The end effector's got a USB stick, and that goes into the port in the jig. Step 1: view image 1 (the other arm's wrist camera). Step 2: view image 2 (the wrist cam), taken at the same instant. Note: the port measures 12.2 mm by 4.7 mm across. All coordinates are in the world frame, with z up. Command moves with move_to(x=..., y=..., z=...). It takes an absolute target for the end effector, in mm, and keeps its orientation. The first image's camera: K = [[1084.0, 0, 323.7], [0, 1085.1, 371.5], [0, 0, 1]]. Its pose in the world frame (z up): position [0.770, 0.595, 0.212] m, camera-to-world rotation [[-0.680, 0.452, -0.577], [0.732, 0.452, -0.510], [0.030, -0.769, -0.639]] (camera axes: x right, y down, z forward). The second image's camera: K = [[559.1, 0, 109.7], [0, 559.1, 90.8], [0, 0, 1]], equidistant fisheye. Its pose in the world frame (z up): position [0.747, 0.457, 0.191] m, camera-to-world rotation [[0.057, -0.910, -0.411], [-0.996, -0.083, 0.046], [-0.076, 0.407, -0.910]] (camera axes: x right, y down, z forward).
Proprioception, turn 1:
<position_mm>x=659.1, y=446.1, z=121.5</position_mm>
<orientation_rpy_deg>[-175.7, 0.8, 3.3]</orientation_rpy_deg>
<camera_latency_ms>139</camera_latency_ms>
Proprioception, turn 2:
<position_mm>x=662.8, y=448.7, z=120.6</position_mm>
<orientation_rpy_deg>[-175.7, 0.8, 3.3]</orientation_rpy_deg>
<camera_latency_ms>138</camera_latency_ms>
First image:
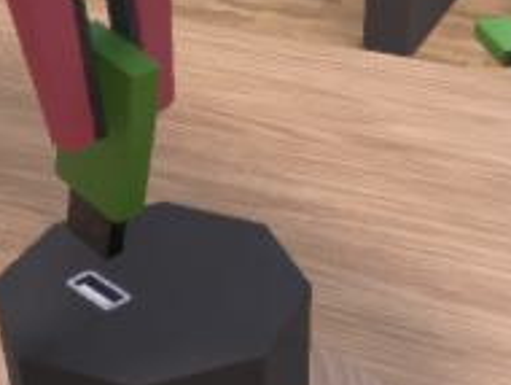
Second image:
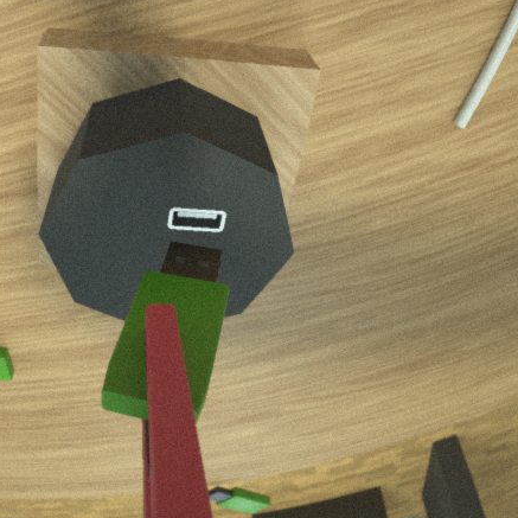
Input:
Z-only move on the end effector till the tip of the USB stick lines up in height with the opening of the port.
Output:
move_to(x=662.8, y=448.7, z=108.1)
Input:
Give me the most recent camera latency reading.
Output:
138 ms
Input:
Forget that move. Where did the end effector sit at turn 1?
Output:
x=659.1, y=446.1, z=121.5
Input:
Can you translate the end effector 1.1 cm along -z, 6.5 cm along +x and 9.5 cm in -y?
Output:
move_to(x=727.8, y=353.7, z=109.6)
